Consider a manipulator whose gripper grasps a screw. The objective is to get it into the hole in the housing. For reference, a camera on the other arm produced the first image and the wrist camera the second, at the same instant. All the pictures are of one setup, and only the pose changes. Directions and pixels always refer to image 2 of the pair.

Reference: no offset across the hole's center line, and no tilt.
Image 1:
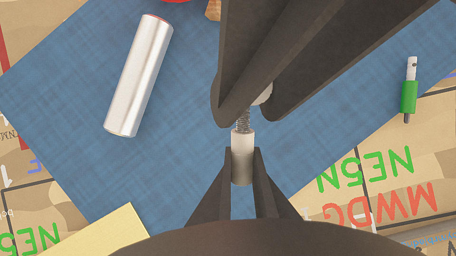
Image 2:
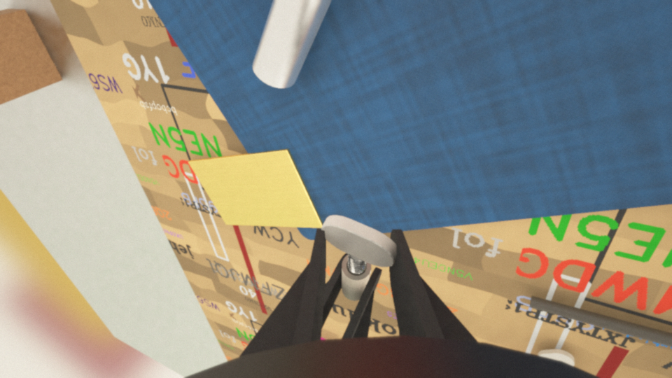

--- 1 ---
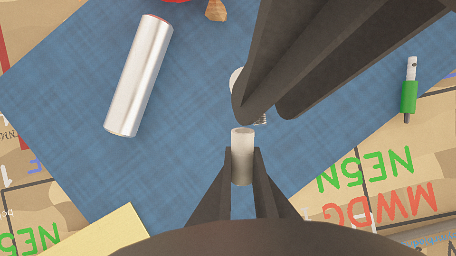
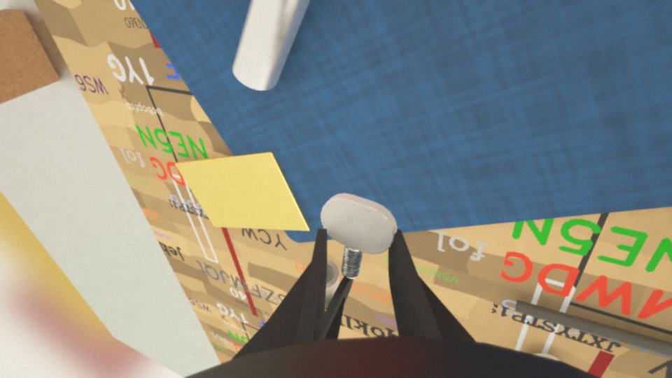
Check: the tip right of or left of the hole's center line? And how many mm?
8.5 mm right
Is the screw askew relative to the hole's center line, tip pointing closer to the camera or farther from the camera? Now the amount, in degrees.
28 deg closer
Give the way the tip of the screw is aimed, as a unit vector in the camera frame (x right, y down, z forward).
[-0.11, 0.86, 0.50]

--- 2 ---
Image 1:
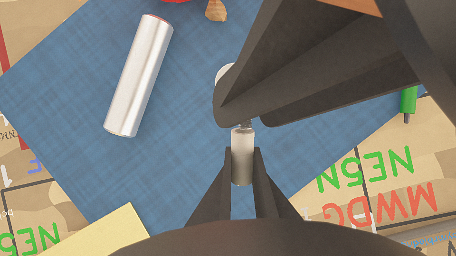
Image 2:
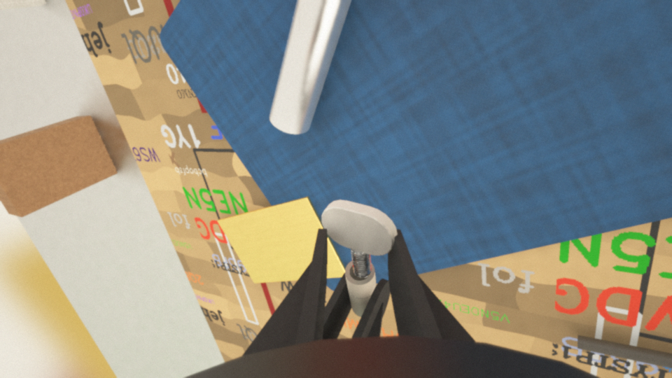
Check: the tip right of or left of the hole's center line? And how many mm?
0.9 mm right
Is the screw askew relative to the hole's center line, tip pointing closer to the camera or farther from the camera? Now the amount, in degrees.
9 deg closer
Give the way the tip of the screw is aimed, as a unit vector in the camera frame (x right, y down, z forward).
[0.11, 0.79, 0.60]
